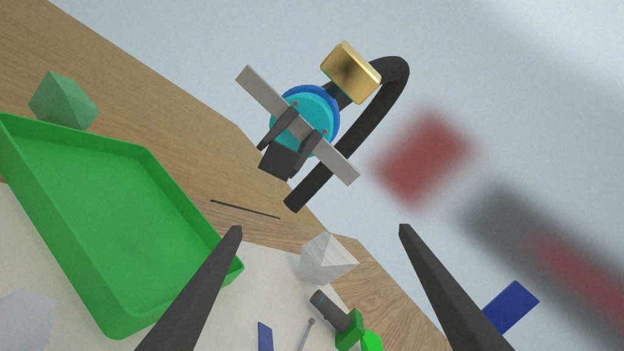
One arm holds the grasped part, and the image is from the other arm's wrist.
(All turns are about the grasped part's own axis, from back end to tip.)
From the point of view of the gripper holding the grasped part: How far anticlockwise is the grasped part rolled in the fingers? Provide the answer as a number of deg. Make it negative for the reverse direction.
-16
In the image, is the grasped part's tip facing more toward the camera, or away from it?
toward
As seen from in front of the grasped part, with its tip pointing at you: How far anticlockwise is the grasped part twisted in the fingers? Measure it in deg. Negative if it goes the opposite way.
+16
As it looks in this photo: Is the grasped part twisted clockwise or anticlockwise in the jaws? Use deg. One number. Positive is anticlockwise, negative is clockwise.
+16
